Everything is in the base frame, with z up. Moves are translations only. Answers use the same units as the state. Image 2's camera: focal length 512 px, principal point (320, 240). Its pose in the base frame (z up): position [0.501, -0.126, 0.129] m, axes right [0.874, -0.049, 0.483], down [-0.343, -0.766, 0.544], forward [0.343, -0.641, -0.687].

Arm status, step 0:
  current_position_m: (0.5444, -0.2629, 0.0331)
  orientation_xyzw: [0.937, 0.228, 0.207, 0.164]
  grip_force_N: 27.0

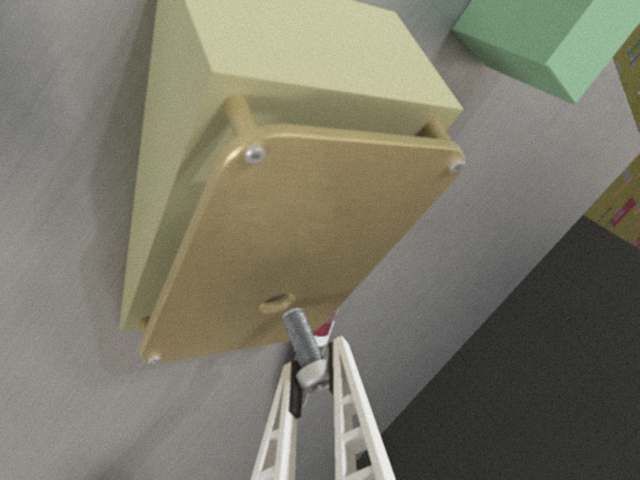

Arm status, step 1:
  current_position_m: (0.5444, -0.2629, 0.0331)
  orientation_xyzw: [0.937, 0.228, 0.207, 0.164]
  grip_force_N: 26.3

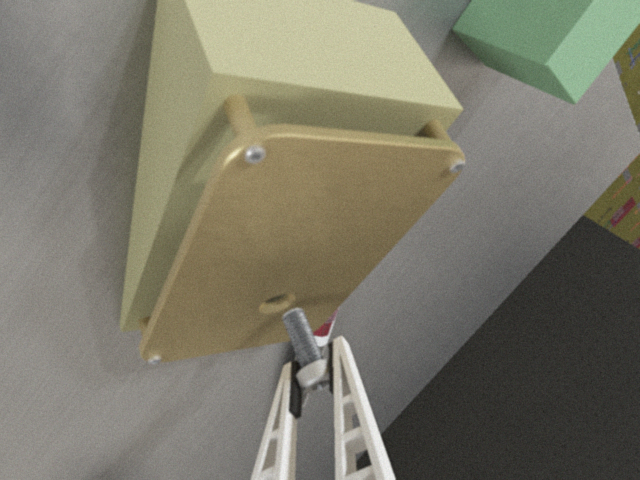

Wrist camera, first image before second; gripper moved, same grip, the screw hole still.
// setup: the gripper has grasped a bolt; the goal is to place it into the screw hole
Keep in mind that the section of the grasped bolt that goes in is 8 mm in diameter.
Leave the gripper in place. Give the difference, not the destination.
(0.0000, 0.0000, 0.0000)
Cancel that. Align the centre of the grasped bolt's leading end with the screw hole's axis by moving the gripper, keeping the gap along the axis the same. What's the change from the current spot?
(-0.0043, 0.0036, 0.0007)
